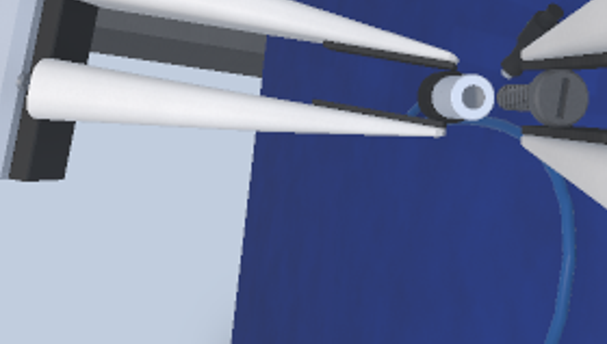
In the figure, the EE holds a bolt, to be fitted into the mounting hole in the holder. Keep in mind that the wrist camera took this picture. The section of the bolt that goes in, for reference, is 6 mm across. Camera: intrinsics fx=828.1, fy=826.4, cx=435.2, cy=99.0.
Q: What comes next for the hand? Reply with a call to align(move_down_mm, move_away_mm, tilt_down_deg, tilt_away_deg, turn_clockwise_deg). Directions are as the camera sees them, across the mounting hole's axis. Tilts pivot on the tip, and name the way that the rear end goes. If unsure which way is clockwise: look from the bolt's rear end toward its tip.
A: align(0.0, 0.0, 0, 0, 0)
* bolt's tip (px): [508, 97]
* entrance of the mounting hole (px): [473, 97]
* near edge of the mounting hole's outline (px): [461, 97]
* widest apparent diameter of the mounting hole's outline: 25 px
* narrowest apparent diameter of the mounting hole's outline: 24 px
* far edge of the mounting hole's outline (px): [485, 97]
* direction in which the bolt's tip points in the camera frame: [-0.26, -0.01, 0.96]
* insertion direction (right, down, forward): [-0.26, 0.00, 0.97]
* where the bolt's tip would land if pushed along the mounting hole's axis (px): [473, 97]
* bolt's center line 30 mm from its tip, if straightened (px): [562, 97]
